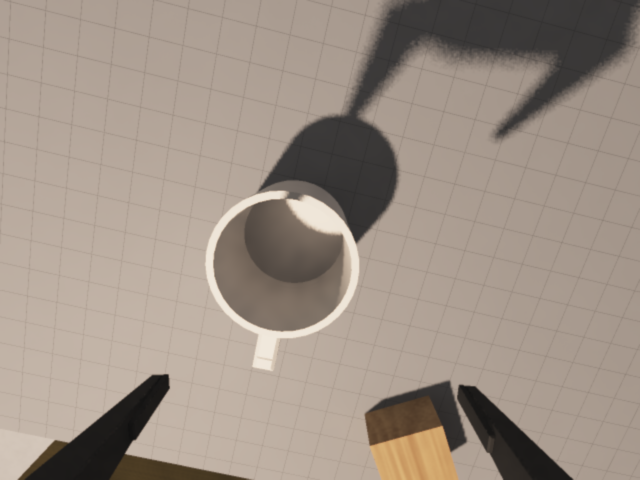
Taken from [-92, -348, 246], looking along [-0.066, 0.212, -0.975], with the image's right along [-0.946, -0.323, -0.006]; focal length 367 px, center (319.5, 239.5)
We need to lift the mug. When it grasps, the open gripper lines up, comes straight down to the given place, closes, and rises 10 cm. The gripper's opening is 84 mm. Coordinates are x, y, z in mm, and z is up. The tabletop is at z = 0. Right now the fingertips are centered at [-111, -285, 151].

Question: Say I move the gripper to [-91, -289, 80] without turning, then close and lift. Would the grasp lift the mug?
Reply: No

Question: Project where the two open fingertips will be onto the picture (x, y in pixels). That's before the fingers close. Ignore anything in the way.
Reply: [191, 272] and [368, 279]

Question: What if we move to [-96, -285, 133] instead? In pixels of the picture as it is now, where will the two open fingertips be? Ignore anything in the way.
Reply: [148, 335] and [396, 344]

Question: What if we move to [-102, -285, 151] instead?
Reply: [138, 371] and [427, 381]

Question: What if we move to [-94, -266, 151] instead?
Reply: [99, 418] and [379, 428]

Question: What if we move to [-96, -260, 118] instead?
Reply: [149, 374] and [363, 381]

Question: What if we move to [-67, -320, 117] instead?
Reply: [109, 205] and [345, 213]

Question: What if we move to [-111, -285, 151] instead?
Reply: [169, 380] and [456, 391]
